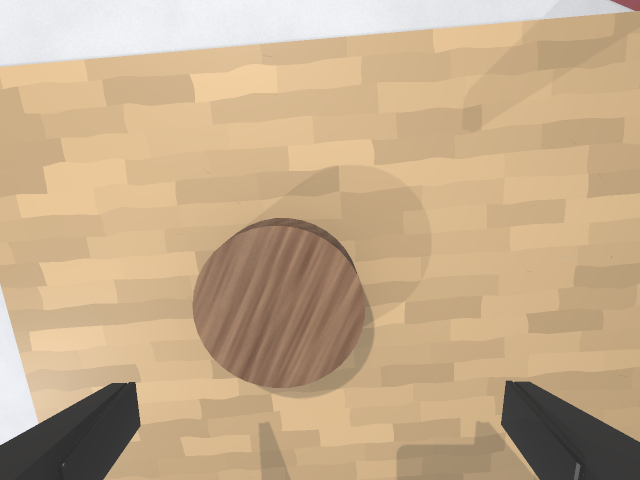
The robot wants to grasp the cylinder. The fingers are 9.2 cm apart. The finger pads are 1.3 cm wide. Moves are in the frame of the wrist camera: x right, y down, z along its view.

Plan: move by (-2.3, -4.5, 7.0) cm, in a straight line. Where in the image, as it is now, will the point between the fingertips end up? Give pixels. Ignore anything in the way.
(268, 232)

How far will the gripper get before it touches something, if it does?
About 8.0 cm
